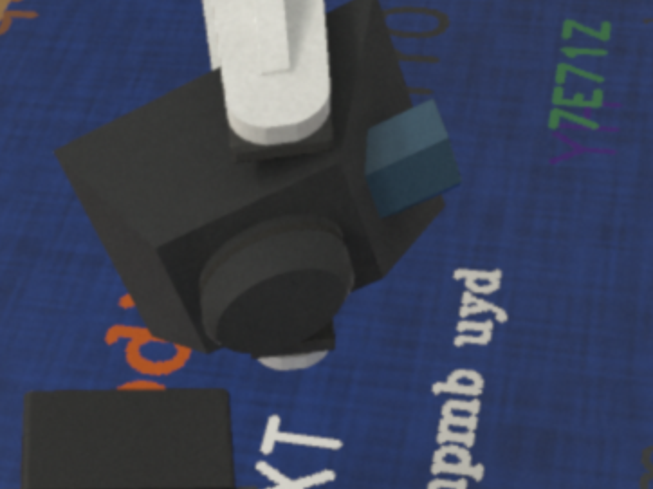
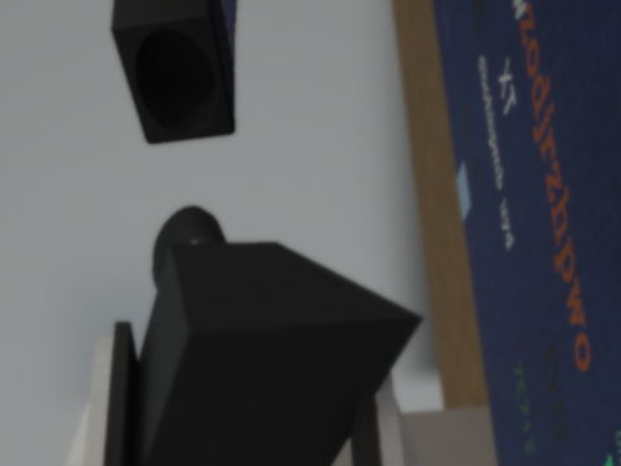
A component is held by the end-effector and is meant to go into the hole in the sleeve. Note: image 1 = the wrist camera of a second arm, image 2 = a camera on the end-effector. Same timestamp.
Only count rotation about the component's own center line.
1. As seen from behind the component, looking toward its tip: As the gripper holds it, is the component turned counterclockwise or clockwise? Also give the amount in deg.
clockwise, 17 deg
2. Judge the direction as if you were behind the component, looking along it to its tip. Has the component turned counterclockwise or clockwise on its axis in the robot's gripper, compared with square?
clockwise
